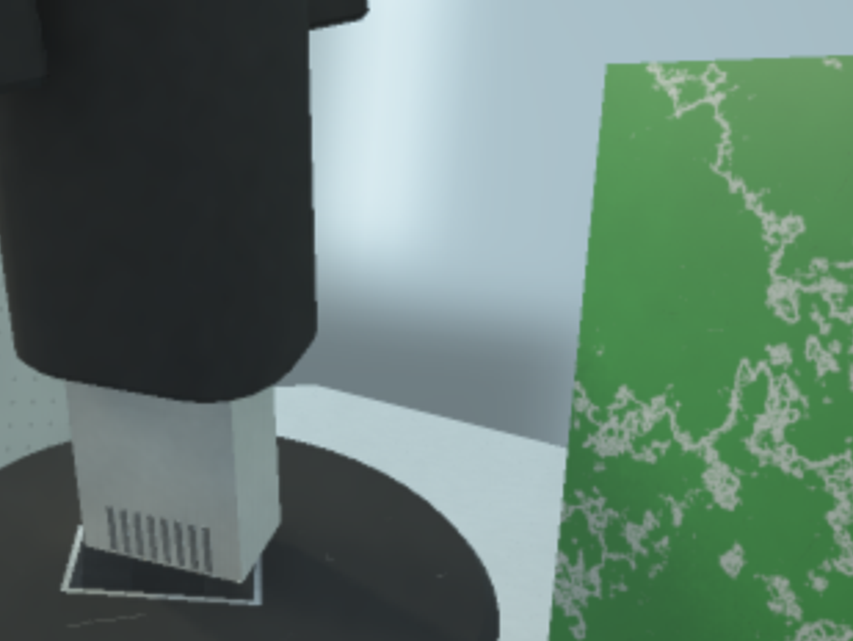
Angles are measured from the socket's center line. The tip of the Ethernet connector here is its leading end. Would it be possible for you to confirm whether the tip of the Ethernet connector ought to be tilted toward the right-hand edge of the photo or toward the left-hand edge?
It ought to be tilted toward the left-hand edge.
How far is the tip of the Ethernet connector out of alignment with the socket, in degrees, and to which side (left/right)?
7.6 degrees, right
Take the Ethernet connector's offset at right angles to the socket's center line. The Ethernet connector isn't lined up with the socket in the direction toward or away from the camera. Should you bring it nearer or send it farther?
Nearer
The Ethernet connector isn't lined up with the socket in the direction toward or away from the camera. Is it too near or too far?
Too far
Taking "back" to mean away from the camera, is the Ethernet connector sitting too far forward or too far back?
too far back
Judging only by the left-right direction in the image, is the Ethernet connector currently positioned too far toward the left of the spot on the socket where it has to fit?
No
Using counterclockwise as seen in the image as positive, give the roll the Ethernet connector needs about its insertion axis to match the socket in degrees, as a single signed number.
22.4
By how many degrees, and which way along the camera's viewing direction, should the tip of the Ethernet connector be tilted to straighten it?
5.3° toward the camera
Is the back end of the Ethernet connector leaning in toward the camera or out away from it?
toward
